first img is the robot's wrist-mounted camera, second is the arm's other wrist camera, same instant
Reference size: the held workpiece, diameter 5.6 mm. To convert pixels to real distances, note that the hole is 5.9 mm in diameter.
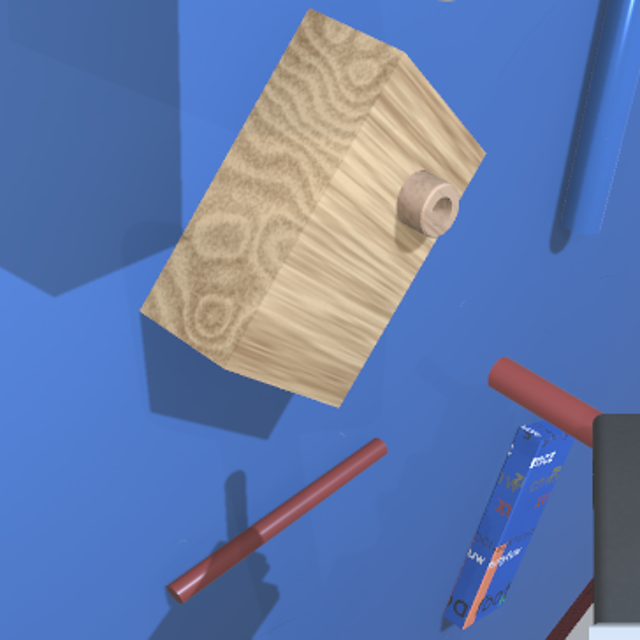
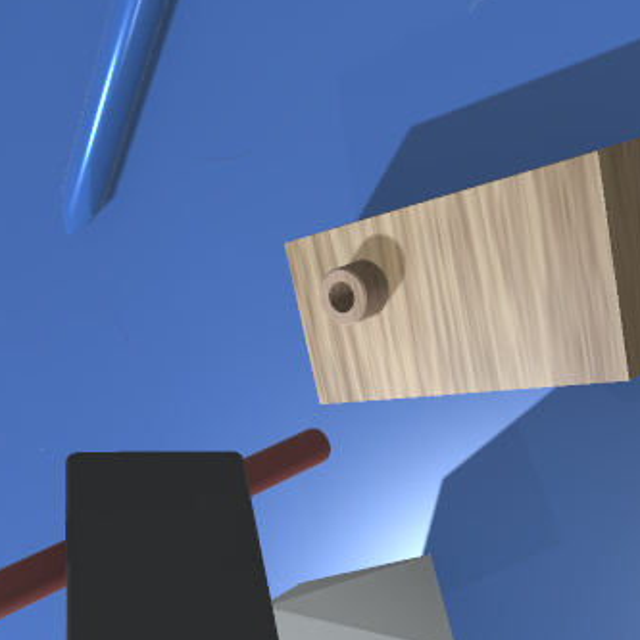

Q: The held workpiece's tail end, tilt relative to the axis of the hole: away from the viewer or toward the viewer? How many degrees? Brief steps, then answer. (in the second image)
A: If it were straight, the held workpiece would be seen about 46° from end-on
It's seen about 46° from end-on
Its tail end leans 46 - 46 = 0°
=> 0°
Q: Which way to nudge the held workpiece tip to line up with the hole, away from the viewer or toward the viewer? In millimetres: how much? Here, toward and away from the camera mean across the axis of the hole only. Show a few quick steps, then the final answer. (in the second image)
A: The second image: tip at x=315, y=445, hole at x=341, y=297
The first image: tip at x=498, y=372, hole at x=441, y=211
Let g be the gap along the axis, d the offset away from the second image's camera, and s the offset downward in the second image
s ≈ 21.4 mm
In the second image it looks 9.7 mm out along the axis: 0.66 g + 0.75 d - 0.07 s = 9.7
In the first image it looks 17.9 mm across the axis (down is positive): -1.0 d + 0.05 s = 17.9
Solving: g = 36.1 mm, d = -16.8 mm
=> Away, 16.8 mm
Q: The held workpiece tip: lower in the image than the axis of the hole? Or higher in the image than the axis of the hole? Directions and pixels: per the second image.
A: Lower
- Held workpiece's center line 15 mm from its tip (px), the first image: x=574, y=417
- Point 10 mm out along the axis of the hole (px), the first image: x=481, y=233
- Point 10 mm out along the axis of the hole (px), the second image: x=305, y=310
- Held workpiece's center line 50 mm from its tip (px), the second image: x=48, y=571
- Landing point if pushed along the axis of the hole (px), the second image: x=459, y=377
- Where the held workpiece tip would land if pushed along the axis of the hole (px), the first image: x=334, y=274
